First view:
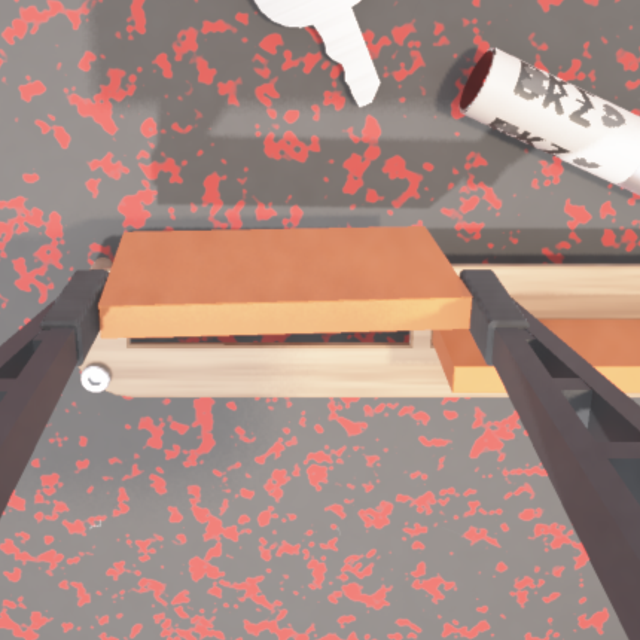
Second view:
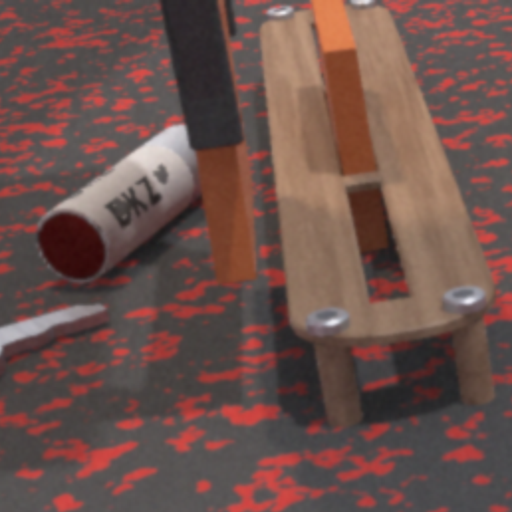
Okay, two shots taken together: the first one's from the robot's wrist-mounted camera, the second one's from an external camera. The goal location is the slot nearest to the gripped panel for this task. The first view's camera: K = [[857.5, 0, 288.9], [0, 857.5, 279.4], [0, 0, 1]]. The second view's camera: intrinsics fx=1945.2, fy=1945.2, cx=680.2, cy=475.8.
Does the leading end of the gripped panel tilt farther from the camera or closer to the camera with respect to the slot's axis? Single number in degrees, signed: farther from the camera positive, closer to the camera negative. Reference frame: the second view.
-4
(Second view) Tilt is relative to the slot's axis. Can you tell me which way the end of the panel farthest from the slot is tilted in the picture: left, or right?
Right
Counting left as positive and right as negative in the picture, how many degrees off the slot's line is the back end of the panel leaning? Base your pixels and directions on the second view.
-2°
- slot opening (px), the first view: (269, 332)
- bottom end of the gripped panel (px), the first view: (276, 242)
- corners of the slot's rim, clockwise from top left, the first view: (127, 319), (412, 319), (410, 345), (129, 345)
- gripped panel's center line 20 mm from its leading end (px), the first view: (281, 278)
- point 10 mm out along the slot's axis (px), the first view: (269, 352)
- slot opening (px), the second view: (375, 234)
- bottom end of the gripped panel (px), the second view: (236, 230)
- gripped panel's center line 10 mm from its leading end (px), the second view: (226, 169)
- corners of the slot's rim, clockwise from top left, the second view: (344, 183), (379, 178), (410, 295), (369, 302)
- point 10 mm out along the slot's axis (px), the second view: (365, 176)
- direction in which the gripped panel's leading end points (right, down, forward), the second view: [0.07, 0.92, 0.39]
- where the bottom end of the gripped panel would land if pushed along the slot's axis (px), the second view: (240, 252)
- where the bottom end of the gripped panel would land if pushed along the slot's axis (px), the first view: (276, 236)
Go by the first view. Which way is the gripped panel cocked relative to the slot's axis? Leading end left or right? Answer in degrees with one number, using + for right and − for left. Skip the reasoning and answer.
-4
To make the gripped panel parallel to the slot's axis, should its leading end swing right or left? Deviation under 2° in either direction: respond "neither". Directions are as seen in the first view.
right
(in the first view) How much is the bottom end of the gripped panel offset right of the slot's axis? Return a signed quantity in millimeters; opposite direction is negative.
0.6
